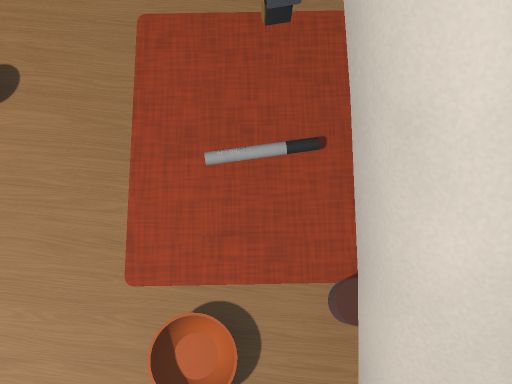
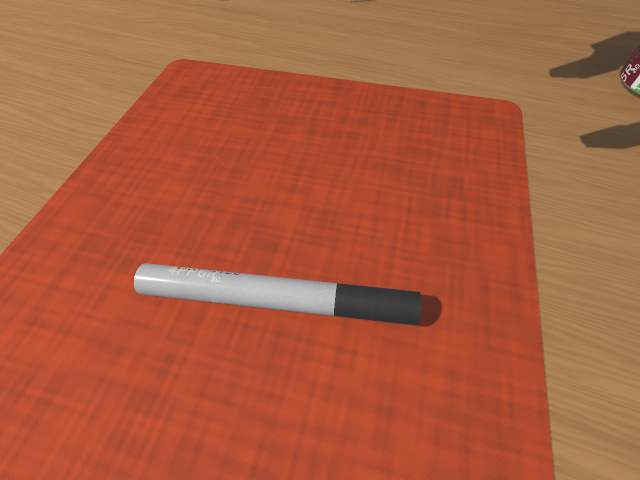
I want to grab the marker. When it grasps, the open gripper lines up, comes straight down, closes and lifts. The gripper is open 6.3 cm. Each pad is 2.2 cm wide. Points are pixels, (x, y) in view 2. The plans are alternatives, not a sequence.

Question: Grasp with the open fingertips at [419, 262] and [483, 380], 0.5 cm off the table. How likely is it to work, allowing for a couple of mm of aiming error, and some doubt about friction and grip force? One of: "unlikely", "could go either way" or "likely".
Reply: unlikely

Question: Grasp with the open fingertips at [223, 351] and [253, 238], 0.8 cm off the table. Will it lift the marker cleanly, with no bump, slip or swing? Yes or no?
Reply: Yes

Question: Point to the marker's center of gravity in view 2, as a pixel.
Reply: [276, 293]
